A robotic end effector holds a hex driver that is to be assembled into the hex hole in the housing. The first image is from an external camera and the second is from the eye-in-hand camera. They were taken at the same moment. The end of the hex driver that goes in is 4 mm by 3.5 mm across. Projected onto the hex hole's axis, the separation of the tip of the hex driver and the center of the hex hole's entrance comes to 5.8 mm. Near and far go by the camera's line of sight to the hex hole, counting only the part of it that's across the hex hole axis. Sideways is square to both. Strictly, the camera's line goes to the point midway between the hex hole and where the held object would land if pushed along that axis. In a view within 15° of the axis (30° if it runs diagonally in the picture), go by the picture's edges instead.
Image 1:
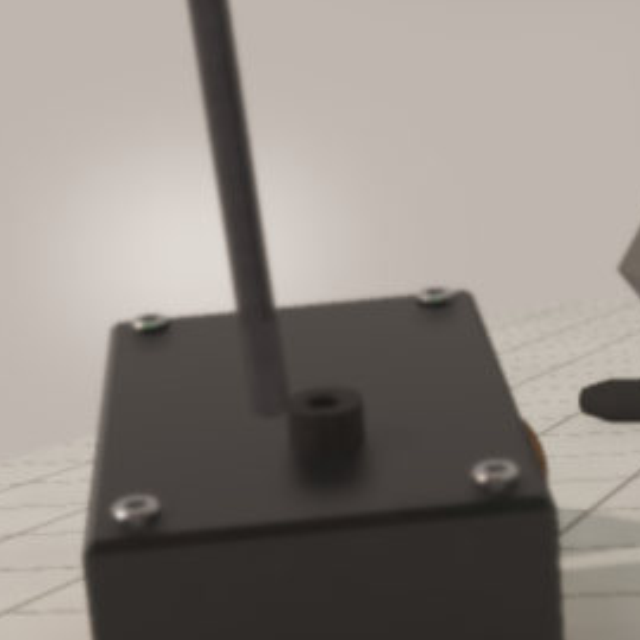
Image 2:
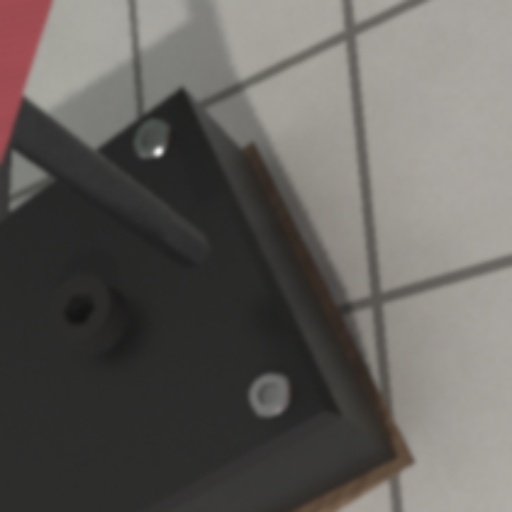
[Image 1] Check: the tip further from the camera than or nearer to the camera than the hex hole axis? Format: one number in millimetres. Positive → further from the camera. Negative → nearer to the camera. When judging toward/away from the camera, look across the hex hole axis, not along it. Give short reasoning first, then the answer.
Image 1: tip at [271, 411], hex hole at [324, 400]
Image 2: tip at [194, 251], hex hole at [78, 307]
Let g be the gap along the axis, d the offset away from image 1's camera, and s the offset to the right in image 1
s ≈ -5.5 mm
In image 1 it looks -0.6 mm out along the axis: 0.93 g + 0.36 d = -0.6
In image 2 it looks -11.3 mm across the axis (down is positive): 0.86 d - 0.52 s = -11.3
Solving: g = 5.7 mm, d = -16.5 mm
So: -16.5
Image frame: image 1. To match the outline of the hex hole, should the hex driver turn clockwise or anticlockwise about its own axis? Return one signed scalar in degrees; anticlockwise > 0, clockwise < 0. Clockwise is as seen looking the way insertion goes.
0
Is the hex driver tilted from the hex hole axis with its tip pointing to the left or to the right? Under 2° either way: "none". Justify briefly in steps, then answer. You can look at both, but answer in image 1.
Tip at [271, 411]
30 mm back along its center line: [226, 121]
If it were straight, that would be at [244, 119]
The difference has a component of 18.2 px to the left
At about 10.49 px/mm, that's 18.2 / 10.49 = 1.7 mm
Its back end leans asin(1.7 / 30) = 3° that way, so its tip points to the right
So: Right
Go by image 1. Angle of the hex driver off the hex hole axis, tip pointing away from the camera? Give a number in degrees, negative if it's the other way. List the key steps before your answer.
Tip at [271, 411]
30 mm back along its center line: [226, 121]
If it were straight, that would be at [244, 119]
The difference has a component of 0.6 px further from the camera
At about 2.43 px/mm, that's 0.6 / 2.43 = 0.2 mm
Its back end leans asin(0.2 / 30) = 0° that way
So: 0
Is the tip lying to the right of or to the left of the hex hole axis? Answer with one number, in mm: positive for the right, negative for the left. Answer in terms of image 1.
-5.5
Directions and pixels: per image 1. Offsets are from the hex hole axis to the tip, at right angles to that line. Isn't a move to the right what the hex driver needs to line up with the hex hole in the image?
Yes
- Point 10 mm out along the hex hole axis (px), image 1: [316, 313]
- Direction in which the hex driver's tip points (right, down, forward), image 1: [0.12, 0.95, 0.30]
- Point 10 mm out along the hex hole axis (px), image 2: [33, 280]
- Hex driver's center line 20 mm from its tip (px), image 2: [106, 187]
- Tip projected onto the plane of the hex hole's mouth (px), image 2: [216, 270]
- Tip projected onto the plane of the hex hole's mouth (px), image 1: [276, 464]
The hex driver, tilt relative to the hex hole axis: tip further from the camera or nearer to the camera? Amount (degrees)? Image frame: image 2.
3° further
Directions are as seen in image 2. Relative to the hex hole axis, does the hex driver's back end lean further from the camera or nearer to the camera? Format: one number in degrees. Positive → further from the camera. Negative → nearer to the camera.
-3
